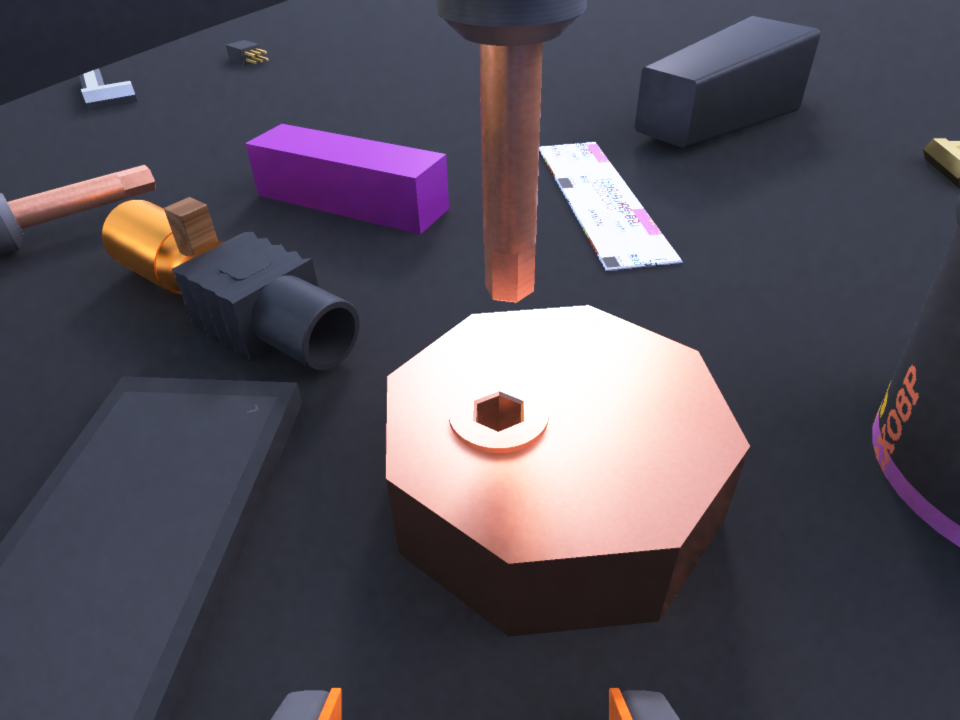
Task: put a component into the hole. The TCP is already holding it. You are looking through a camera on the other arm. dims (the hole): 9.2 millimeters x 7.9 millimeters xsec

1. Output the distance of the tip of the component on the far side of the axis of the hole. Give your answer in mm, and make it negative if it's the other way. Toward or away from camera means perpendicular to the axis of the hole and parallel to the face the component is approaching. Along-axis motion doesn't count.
12.3
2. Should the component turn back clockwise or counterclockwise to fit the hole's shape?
clockwise
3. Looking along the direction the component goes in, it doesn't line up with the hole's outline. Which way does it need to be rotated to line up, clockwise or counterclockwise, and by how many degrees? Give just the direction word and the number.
clockwise 18
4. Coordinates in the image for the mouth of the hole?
(498, 410)
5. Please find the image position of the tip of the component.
(509, 290)
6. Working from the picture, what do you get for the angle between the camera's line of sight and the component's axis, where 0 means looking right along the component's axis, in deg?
56
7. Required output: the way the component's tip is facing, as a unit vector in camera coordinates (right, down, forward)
[0.03, 0.77, 0.64]
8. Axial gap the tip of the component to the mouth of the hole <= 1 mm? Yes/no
No
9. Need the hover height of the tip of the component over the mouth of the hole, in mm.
17.3
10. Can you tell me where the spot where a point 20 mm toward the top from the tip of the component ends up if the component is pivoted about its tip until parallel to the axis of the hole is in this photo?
(509, 184)
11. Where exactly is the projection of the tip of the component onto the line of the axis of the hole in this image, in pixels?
(498, 334)
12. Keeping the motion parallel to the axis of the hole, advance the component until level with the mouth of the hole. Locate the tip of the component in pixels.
(509, 365)
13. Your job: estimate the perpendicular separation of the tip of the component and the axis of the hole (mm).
12.4
